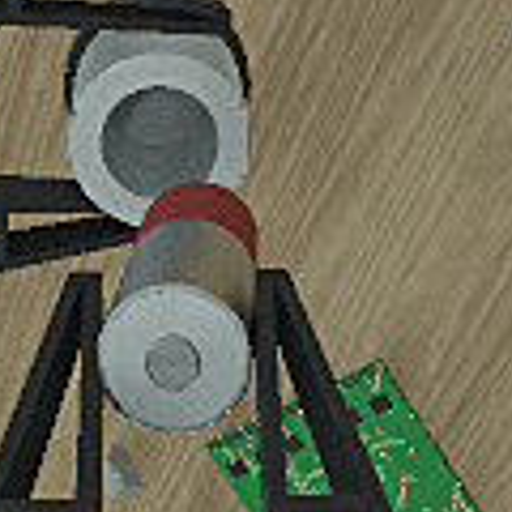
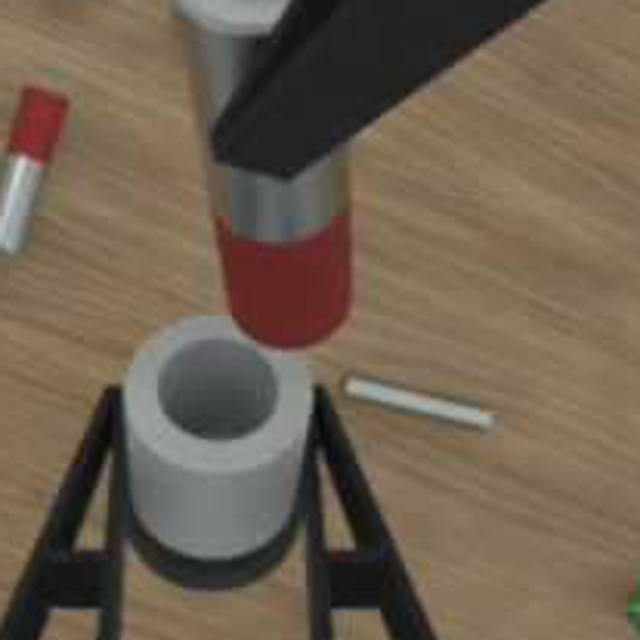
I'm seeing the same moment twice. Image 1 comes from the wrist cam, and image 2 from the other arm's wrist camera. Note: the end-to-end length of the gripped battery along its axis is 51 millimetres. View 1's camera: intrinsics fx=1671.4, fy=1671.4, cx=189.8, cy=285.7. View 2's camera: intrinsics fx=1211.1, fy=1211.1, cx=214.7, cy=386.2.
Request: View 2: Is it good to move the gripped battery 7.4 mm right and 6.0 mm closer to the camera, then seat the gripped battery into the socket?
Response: No. That move goes the wrong way. Tilt the gripped battery's back end 7.0° right and 6.0° farther from the camera, pivoting on its tip. Shift the gripped battery 7.4 mm left and 6.0 mm closer to the camera. Then guide it straight in.
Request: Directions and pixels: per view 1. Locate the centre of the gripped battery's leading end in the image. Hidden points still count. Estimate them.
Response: (198, 239)
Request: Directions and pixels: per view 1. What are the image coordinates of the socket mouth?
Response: (159, 143)
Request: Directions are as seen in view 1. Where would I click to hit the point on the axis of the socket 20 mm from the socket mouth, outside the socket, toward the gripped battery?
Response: (161, 197)
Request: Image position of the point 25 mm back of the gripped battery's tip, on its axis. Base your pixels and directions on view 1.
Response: (188, 291)
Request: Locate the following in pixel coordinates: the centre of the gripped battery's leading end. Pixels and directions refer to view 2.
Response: (289, 297)
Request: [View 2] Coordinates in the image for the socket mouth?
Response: (218, 388)
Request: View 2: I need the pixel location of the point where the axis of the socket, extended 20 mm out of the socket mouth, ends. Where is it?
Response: (223, 286)
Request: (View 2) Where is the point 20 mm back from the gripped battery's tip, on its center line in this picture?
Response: (279, 193)
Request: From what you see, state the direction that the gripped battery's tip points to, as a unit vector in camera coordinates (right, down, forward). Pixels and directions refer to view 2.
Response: [0.10, 0.46, 0.88]
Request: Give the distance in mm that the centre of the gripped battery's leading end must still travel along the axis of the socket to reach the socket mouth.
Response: 11.2 mm
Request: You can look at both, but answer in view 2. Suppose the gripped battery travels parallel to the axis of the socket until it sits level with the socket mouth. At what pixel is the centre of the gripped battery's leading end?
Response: (282, 353)
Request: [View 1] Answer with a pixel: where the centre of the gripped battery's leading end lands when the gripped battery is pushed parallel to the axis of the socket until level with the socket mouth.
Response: (195, 207)
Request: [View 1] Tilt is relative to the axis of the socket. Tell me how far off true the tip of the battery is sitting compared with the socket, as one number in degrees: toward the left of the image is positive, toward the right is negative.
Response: -4.0°
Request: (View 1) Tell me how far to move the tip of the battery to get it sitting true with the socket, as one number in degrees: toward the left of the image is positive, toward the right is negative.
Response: 4.0°
